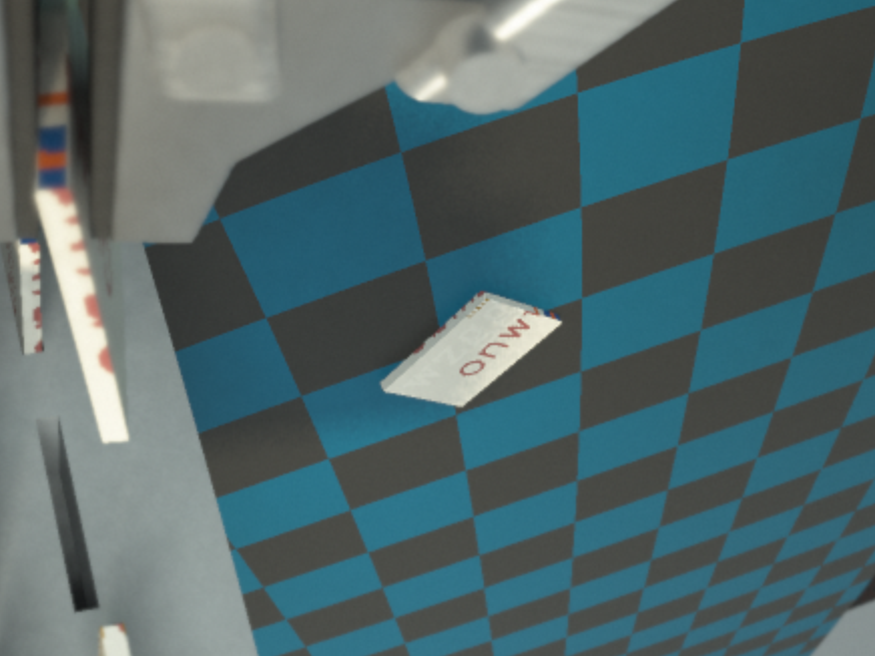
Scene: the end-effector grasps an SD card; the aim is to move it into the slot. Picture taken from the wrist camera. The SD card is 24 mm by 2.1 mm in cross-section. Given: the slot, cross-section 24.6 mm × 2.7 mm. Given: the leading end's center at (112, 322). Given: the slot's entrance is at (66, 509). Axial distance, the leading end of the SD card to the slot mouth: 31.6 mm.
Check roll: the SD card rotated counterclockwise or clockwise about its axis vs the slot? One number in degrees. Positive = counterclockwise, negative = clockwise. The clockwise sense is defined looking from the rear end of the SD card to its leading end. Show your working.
Across its leading end, its midline runs from (100, 323) to (124, 321)
Matched to the slot, that would run from (100, 325) to (124, 319)
So it's rolled about 10° clockwise
So: -10

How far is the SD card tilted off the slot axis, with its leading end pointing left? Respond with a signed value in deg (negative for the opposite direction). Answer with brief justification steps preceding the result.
Leading end at (112, 322)
30 mm back along its center line: (57, 77)
If it were straight, that would be at (127, 57)
The difference has a component of 69.1 px left
At about 14.99 px/mm, that's 69.1 / 14.99 = 4.6 mm
Its rear end leans asin(4.6 / 30) = 9° that way, so its leading end points right
So: -9

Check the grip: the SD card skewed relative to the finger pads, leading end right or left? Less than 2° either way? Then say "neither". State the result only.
right

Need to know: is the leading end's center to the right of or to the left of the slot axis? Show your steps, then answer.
Leading end at (112, 322), slot at (66, 509)
Gap along the axis ≈ 31.6 mm
Pushed straight in, it lands at (102, 495)
Its miss has a component of 35.6 px right
Scale that way ≈ 9.03 px/mm
Offset = 35.6 / 9.03 = 3.9 mm
So: right

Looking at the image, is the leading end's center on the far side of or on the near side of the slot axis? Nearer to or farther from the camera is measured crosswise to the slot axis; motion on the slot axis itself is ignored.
far side

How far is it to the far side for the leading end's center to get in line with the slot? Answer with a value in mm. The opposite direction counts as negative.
-1.9

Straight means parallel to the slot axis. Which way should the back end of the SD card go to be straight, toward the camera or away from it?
Away from the camera, by 4°.

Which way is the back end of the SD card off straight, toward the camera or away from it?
Toward the camera, by 4°.

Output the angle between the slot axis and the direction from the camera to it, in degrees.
28°

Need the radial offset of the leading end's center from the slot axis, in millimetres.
4.4 mm
